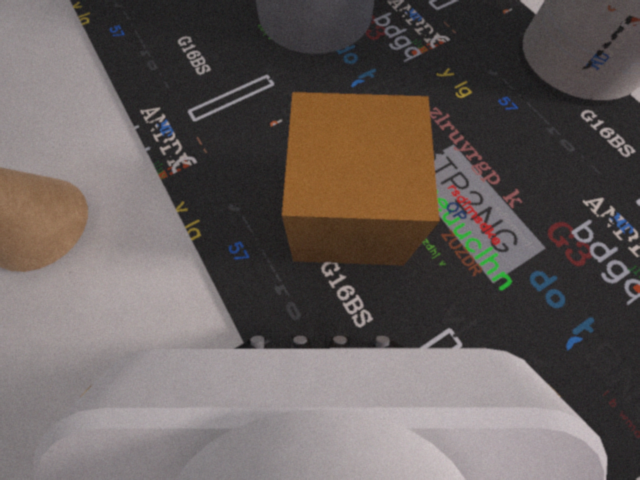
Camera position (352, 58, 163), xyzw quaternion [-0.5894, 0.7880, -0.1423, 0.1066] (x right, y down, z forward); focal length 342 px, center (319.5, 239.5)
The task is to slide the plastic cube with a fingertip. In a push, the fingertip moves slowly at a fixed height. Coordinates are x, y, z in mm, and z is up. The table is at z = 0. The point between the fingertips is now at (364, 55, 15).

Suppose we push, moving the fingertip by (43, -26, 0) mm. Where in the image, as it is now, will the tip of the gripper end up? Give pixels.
(347, 229)

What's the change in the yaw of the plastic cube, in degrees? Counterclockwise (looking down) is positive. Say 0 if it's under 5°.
0

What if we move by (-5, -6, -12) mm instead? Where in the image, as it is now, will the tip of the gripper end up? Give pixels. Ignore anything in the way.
(335, 345)

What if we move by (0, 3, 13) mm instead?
(312, 336)

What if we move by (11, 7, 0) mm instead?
(297, 314)

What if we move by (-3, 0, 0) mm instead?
(322, 344)

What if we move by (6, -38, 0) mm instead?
(399, 296)

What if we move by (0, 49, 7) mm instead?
(196, 372)

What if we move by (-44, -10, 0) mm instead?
(379, 445)
